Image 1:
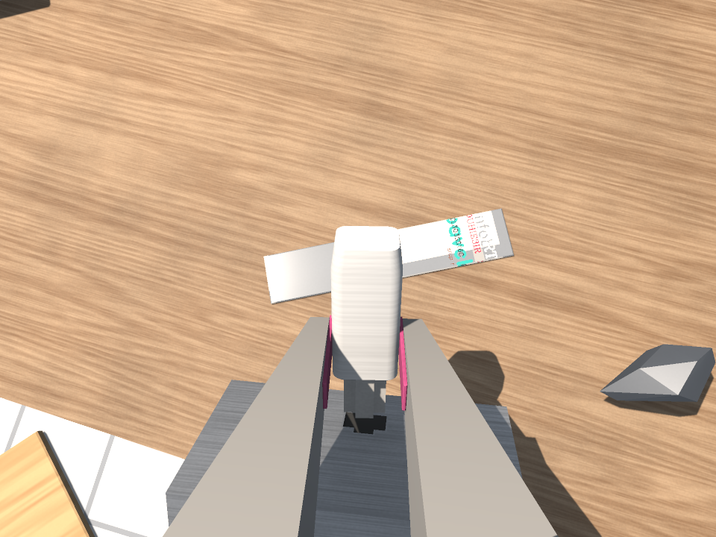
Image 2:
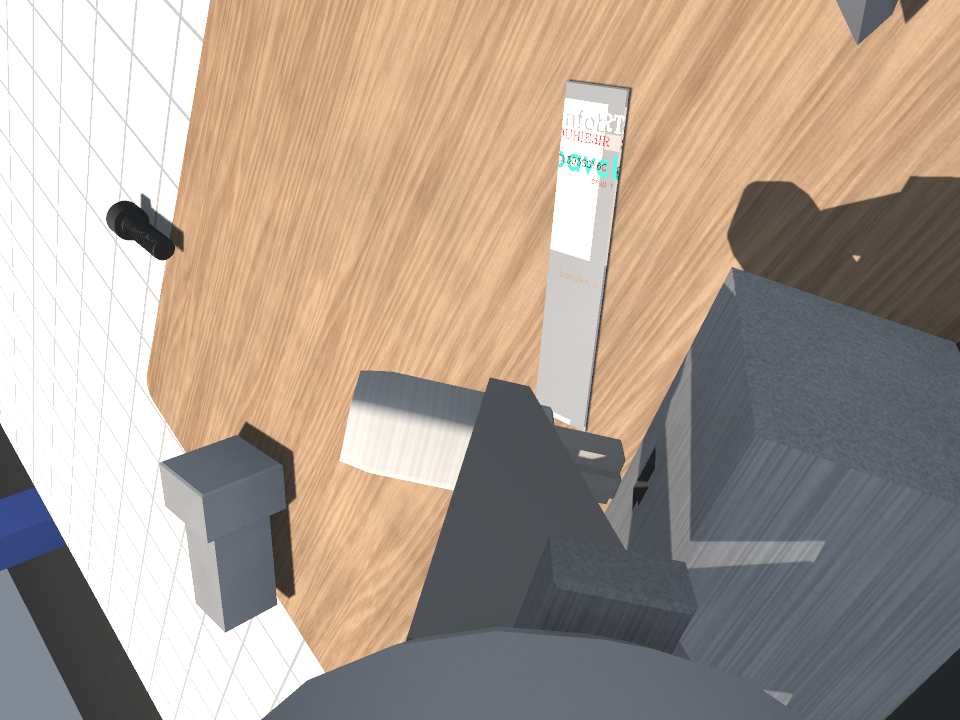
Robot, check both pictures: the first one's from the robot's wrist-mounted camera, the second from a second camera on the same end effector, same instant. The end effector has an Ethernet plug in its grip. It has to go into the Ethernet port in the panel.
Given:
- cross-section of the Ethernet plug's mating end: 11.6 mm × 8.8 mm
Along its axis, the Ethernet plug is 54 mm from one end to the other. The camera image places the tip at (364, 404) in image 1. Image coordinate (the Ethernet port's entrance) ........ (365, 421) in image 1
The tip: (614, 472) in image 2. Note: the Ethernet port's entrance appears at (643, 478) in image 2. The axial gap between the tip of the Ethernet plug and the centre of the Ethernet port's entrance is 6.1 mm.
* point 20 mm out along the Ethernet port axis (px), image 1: (368, 361)
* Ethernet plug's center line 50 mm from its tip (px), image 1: (367, 252)
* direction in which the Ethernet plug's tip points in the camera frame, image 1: [-0.01, 0.86, 0.50]
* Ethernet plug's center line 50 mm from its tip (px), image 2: (369, 419)
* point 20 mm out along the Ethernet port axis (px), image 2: (550, 445)
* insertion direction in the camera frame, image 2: [0.95, 0.32, -0.02]
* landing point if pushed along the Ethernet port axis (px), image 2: (643, 482)
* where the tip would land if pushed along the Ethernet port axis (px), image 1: (363, 422)
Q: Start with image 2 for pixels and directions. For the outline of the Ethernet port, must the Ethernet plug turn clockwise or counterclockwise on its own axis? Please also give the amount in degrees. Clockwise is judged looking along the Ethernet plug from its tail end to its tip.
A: clockwise, 5°
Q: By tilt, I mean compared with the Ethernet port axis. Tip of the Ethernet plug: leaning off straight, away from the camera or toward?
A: Away
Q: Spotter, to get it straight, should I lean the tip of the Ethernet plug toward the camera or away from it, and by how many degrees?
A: Toward the camera, 7°
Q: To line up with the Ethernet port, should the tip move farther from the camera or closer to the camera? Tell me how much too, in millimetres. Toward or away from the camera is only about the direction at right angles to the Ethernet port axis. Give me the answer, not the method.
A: farther, 0.3 mm
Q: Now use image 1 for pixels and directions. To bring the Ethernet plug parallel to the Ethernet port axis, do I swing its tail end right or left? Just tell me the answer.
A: right
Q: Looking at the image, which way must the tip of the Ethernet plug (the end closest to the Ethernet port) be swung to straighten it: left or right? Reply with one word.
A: left
